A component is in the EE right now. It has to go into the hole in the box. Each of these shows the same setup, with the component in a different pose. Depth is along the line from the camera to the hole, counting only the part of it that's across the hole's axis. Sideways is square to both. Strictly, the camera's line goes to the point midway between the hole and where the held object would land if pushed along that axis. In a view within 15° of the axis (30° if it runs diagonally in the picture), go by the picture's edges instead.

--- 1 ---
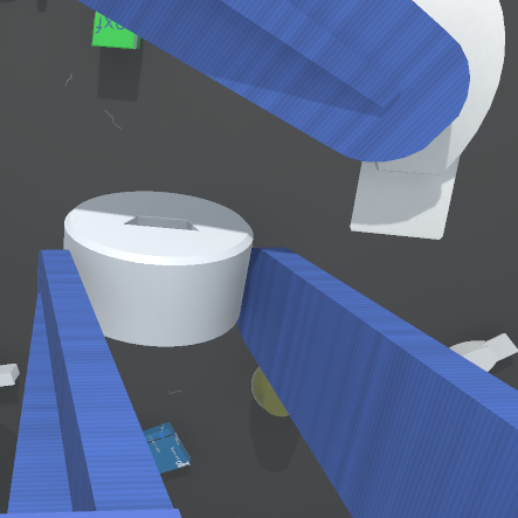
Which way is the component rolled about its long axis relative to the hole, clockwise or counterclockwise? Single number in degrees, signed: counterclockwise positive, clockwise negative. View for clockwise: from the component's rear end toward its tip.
-3
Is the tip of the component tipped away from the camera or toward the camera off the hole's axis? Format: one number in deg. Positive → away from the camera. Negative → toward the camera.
-18
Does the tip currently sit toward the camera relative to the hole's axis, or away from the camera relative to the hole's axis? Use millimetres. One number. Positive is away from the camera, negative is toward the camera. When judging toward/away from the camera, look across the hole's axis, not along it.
-0.1
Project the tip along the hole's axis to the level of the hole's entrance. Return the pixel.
(385, 254)

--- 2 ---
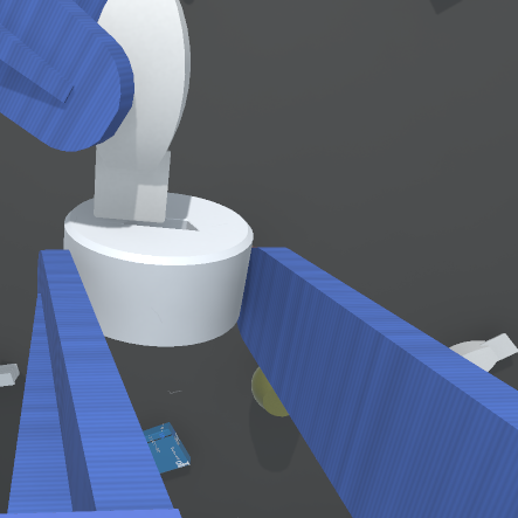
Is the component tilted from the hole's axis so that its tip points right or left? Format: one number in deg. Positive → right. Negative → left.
1
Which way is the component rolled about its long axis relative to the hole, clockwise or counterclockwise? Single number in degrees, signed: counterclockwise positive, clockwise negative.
-3
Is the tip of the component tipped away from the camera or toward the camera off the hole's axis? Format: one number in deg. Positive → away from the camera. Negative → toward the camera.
-4
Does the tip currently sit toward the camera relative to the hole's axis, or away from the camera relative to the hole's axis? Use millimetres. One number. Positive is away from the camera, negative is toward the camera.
0.2
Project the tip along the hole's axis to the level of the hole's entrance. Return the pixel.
(130, 219)

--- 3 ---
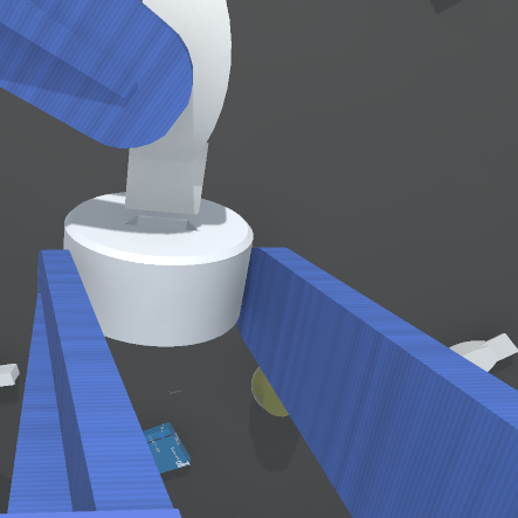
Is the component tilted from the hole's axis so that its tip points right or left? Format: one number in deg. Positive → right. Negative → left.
0
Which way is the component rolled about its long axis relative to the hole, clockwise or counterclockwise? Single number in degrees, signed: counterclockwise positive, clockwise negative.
0
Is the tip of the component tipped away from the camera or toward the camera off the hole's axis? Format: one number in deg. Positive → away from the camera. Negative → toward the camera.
0
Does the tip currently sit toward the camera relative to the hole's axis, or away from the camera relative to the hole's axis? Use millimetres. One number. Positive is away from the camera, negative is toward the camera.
0.0
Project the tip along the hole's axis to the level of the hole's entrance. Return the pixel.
(160, 222)

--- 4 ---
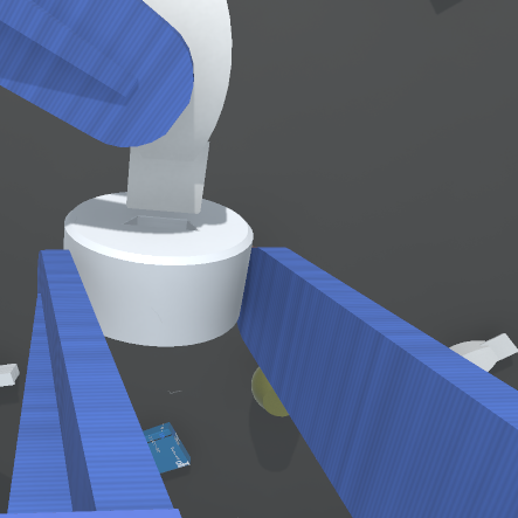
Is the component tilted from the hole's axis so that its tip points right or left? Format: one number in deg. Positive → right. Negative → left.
0
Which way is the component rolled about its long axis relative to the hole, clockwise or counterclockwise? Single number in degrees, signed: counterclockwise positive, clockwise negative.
0
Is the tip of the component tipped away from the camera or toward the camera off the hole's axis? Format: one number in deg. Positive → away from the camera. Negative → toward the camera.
0
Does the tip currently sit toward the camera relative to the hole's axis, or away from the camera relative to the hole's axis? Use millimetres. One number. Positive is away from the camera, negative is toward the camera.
0.0
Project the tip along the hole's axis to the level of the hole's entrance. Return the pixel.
(161, 222)

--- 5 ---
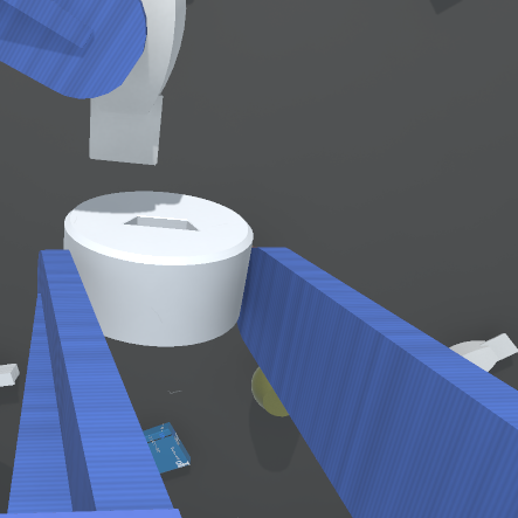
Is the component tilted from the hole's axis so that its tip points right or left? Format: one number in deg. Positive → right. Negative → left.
0
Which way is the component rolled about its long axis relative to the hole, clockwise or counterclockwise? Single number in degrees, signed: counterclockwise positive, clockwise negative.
-6
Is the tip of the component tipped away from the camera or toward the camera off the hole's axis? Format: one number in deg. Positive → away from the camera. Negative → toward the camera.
5
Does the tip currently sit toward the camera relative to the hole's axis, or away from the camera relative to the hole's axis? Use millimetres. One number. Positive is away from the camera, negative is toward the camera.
8.6
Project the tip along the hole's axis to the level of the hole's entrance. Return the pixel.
(121, 202)

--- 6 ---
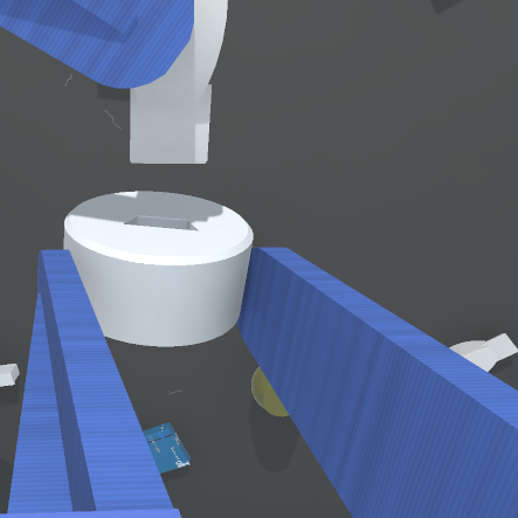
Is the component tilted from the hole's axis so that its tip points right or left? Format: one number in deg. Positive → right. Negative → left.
4
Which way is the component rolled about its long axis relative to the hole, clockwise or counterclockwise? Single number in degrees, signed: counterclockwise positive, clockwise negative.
0
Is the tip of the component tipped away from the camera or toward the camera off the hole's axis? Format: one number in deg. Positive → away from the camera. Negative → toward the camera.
-3
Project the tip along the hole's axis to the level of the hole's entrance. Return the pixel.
(162, 222)

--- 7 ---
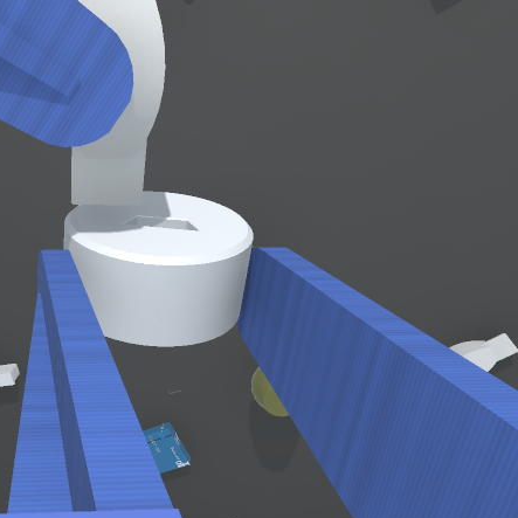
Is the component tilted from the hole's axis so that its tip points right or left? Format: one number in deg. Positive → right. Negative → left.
0
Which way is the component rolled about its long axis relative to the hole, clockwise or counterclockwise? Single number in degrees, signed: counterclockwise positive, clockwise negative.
9
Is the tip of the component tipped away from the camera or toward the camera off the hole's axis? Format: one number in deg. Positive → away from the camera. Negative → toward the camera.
6
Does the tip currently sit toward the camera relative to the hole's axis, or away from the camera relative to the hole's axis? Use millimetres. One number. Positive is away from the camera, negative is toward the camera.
2.4
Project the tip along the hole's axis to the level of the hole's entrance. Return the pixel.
(105, 214)

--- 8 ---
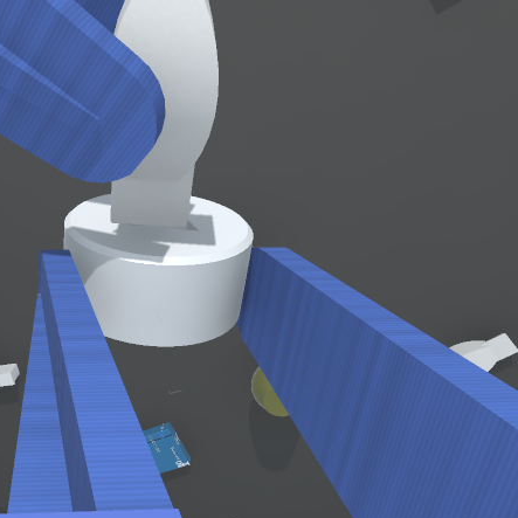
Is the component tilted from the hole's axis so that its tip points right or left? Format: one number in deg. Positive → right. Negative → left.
0
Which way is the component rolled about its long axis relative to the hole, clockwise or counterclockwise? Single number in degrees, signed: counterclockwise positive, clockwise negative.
4
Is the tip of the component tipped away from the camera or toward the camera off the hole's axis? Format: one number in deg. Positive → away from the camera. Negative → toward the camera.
14
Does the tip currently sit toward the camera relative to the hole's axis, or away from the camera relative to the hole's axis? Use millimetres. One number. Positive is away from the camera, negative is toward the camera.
-4.8
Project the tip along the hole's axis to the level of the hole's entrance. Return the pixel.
(147, 231)
